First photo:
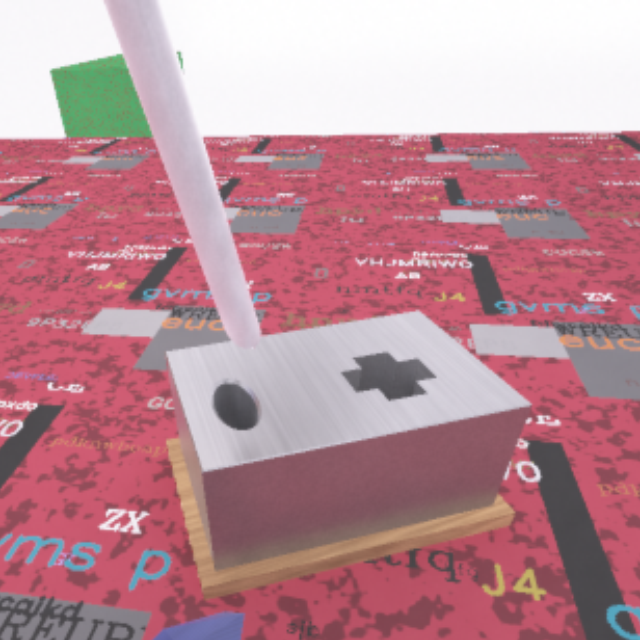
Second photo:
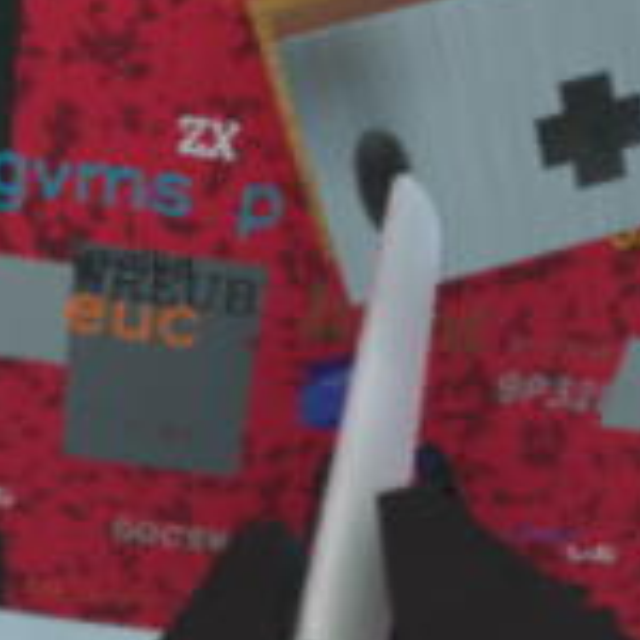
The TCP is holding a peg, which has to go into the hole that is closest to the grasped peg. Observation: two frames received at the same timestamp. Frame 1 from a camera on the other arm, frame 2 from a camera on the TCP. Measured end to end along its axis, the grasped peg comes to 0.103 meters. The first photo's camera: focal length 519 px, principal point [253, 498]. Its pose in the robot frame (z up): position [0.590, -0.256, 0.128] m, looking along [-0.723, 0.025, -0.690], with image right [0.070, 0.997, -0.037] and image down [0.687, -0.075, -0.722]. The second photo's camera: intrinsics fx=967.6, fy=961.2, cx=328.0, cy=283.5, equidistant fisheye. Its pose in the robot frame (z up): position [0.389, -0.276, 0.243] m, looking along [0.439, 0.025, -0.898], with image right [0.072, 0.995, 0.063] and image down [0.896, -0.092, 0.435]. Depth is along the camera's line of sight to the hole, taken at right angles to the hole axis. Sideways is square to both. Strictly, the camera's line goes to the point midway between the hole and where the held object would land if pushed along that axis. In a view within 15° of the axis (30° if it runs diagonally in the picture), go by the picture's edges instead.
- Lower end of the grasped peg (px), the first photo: [241, 325]
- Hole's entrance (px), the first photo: [234, 402]
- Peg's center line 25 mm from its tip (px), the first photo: [209, 232]
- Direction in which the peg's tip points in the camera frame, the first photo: [0.26, 0.56, 0.79]
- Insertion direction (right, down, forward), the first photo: [0.04, 0.72, 0.69]
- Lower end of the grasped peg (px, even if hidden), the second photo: [416, 221]
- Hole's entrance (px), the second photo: [387, 186]
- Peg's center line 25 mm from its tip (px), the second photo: [403, 297]
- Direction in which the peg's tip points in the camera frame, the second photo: [0.16, -0.59, 0.79]
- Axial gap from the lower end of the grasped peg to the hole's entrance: 22.7 mm
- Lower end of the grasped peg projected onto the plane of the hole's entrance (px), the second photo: [401, 182]
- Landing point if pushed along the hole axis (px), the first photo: [245, 400]
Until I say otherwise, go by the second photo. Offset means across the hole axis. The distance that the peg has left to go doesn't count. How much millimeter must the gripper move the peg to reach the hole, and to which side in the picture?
3.1 mm to the left
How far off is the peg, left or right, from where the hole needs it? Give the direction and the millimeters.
3.1 mm right
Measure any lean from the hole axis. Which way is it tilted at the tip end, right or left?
right
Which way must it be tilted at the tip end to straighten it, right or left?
left
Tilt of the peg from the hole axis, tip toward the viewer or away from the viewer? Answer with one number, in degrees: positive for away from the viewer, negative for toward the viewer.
-6
